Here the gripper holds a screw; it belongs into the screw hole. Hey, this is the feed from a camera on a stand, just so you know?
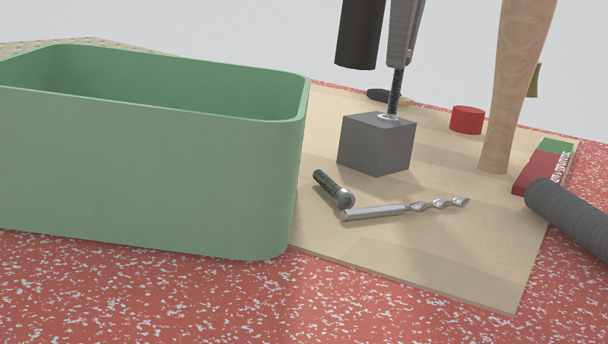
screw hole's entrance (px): (387, 116)
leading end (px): (391, 114)
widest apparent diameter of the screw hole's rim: 12 px
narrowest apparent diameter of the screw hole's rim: 3 px
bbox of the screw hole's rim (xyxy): [381, 115, 393, 118]
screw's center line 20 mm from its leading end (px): (397, 78)
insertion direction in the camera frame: [-0.13, 0.94, 0.30]
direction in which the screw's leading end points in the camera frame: [-0.13, 0.95, 0.29]

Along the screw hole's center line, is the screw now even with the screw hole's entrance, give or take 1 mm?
yes
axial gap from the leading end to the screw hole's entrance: 0.2 mm
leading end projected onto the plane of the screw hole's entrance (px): (391, 114)

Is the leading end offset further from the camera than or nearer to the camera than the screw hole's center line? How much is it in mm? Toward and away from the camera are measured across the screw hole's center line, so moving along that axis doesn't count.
Unclear from this view: somewhere between 0.0 mm and 11.0 mm further. I'd look again from closer, or from another side.

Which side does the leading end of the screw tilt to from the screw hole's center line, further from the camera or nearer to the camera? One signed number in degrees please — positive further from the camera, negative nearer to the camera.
-1
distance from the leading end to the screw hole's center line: 7.3 mm
